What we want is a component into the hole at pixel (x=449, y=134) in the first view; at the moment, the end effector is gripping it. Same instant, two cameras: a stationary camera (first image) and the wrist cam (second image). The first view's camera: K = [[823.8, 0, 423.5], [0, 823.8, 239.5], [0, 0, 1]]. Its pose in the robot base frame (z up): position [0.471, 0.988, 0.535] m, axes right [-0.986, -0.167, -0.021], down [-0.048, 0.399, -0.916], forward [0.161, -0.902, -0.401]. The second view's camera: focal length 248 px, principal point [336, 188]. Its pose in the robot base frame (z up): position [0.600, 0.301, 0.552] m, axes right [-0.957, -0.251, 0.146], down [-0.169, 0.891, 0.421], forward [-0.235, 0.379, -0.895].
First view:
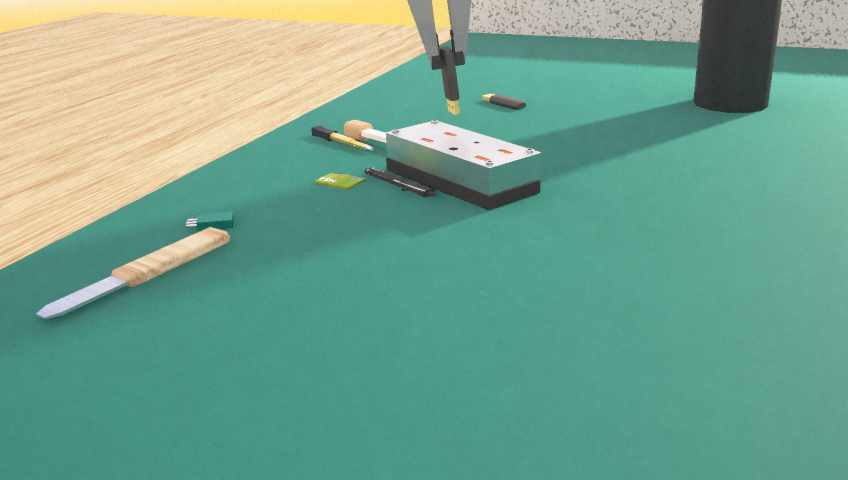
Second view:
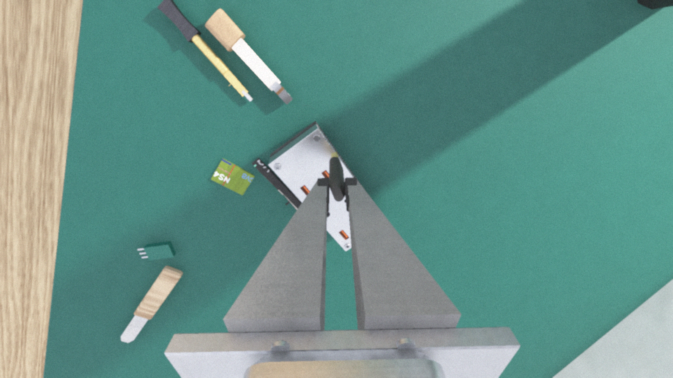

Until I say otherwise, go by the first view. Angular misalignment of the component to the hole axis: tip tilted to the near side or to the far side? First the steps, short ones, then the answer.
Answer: If it were straight, the component would be seen about 75° from end-on
It's seen about 68° from end-on
Its rear end leans 75 - 68 = 7° to the near side, so its tip points to the far side
=> far side

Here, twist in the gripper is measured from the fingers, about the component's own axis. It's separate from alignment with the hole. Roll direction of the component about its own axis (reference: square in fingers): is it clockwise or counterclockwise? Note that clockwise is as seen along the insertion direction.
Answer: counterclockwise

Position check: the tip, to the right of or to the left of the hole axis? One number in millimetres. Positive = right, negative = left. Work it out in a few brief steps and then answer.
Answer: Tip at [454, 112], hole at [449, 134]
Gap along the axis ≈ 12.0 mm
Pushed straight in, it lands at [454, 126]
Its miss has a component of 4.4 px right
Scale that way ≈ 1.27 px/mm
Offset = 4.4 / 1.27 = 3.5 mm
=> 3.5

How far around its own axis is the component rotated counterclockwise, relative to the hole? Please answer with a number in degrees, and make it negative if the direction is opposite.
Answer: -15

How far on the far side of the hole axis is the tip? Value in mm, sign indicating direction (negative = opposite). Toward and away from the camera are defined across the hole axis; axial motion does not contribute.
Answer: 20.2

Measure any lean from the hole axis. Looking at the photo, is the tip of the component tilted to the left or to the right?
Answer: To the right.

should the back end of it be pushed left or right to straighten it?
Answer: right
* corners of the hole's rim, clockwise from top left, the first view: [442, 133], [447, 131], [457, 135], [452, 136]
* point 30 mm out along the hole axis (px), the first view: [449, 96]
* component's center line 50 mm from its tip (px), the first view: [446, 51]
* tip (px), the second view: [336, 159]
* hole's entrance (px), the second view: [327, 176]
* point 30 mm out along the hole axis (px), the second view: [332, 191]
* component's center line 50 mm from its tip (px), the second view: [337, 192]
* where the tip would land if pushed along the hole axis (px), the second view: [334, 154]
